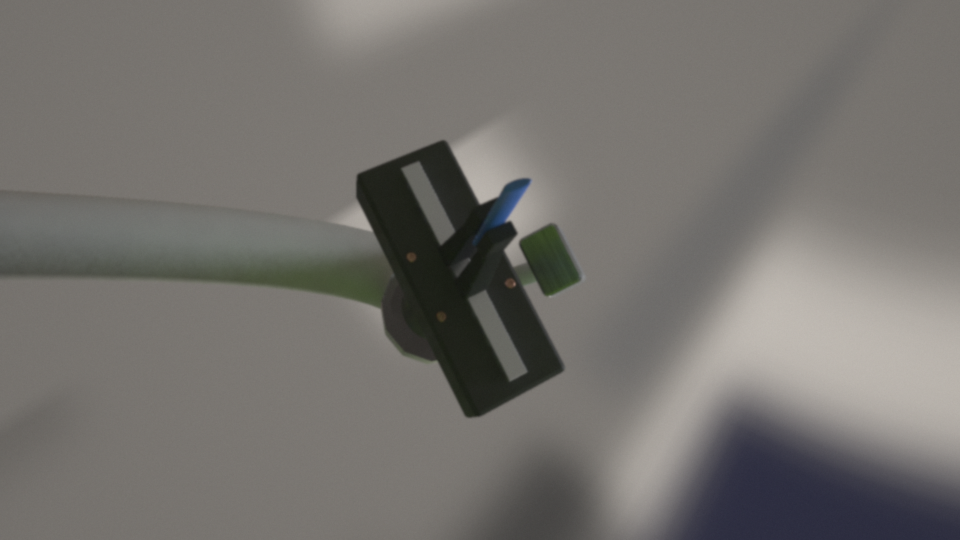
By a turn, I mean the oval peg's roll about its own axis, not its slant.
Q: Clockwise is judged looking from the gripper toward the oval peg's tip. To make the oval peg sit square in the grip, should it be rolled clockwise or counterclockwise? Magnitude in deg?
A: clockwise, 6°

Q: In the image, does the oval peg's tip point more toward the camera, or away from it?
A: toward

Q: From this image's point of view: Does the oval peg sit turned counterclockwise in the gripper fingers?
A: no

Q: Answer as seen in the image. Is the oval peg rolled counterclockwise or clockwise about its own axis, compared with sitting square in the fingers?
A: clockwise
